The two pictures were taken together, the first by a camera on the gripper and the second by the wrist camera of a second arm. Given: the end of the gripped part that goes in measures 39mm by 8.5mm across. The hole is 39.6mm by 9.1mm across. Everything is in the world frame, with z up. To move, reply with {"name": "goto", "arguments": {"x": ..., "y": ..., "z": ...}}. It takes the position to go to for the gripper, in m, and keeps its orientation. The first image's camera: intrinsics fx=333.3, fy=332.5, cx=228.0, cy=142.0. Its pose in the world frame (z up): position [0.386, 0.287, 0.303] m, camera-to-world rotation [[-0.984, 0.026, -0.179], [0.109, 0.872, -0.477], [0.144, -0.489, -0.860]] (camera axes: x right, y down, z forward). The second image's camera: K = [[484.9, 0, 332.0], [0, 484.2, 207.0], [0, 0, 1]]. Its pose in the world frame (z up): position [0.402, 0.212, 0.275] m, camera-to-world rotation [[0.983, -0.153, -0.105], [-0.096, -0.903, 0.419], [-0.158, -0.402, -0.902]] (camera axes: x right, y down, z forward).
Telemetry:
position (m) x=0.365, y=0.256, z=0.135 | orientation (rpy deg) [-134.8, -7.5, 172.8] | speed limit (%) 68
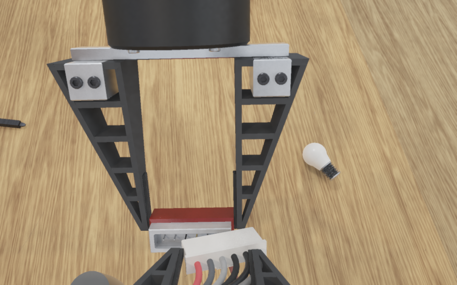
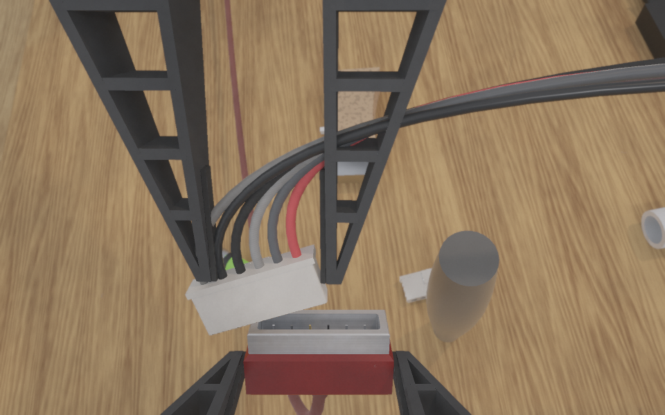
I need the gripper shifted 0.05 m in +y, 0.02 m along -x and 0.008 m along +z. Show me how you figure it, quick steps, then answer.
Now at x=0.365, y=0.256, z=0.135
Move by x=-0.020, y=0.050, z=0.008
x: 0.365 - 0.020 = 0.345
y: 0.256 + 0.050 = 0.306
z: 0.135 + 0.008 = 0.143
Final answer: {"name": "goto", "arguments": {"x": 0.345, "y": 0.306, "z": 0.143}}
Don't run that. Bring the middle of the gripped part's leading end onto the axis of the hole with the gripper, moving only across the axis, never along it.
{"name": "goto", "arguments": {"x": 0.380, "y": 0.257, "z": 0.130}}
